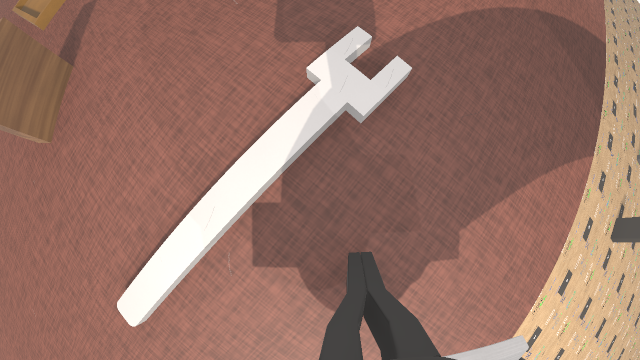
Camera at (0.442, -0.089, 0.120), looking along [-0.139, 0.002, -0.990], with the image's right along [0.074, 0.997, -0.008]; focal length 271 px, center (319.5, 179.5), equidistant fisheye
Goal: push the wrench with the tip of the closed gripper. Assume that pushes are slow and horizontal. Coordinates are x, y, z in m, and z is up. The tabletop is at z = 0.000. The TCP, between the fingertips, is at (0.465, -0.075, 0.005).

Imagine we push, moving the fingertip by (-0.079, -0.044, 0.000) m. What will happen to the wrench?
It slides, and turns counterclockwise by about 20° (seen from above).

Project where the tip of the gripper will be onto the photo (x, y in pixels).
(250, 100)

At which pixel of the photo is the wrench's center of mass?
(254, 172)

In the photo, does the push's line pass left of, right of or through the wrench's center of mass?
Right of it

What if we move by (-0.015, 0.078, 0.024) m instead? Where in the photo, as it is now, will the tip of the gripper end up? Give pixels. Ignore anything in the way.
(537, 210)
